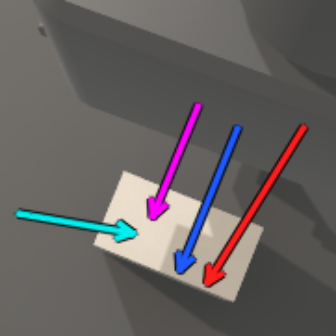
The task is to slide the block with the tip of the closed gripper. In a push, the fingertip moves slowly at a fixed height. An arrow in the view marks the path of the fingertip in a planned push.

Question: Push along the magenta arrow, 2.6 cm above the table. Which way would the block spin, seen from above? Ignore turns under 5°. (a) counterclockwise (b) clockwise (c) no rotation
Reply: a
